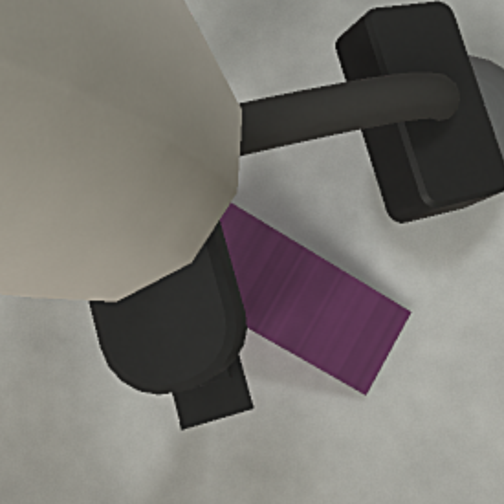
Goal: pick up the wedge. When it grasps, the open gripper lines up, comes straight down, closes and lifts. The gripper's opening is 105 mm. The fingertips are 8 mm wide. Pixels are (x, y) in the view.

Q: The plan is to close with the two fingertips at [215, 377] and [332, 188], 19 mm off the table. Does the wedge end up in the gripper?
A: Yes.
